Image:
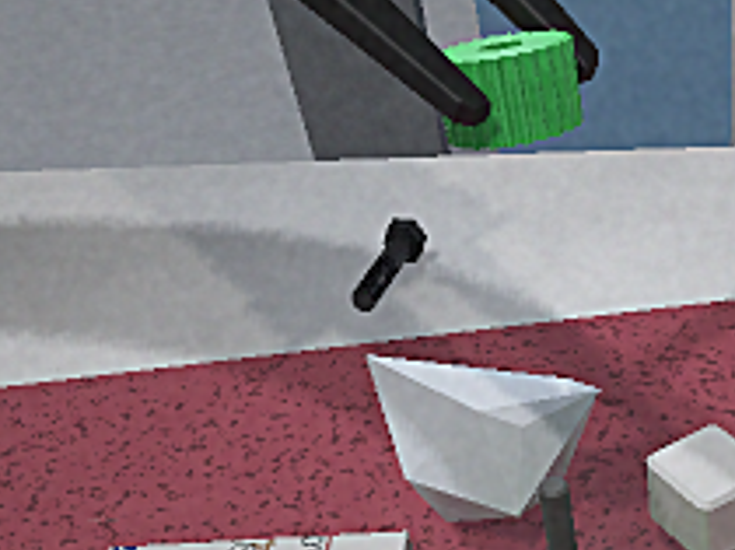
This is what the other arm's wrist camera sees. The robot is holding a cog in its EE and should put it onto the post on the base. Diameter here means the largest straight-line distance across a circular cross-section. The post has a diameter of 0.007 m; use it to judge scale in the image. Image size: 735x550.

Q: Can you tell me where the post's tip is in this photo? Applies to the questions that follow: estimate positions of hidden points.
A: (552, 484)
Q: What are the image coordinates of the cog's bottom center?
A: (516, 130)
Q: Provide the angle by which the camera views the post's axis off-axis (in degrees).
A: 51°
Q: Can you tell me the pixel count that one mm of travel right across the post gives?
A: 4.5
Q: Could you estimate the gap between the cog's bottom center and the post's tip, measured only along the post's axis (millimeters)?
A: 77 mm
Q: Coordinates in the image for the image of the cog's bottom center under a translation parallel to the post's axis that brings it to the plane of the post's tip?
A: (568, 492)
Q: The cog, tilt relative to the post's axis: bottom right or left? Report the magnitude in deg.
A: Right, 2°
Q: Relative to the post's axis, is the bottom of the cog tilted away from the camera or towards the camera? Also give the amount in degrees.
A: Towards, 11°
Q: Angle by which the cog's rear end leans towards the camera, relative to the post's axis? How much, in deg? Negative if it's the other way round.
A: -11
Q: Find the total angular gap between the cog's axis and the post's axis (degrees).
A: 11°
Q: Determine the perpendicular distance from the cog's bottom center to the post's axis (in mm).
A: 5 mm
